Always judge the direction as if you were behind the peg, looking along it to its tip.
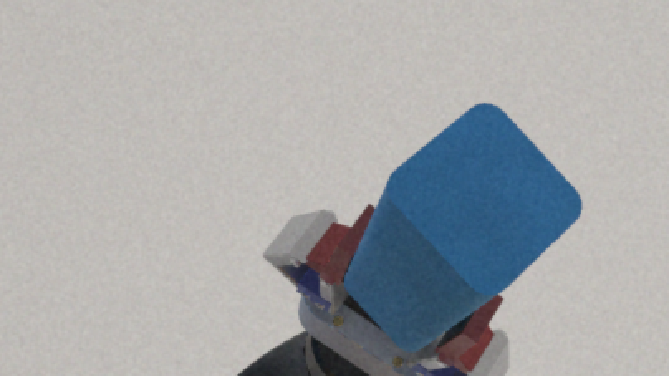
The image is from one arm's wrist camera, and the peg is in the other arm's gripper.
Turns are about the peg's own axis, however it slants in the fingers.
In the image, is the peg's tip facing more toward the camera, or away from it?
Toward
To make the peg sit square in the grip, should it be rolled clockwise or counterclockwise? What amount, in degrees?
13 degrees clockwise
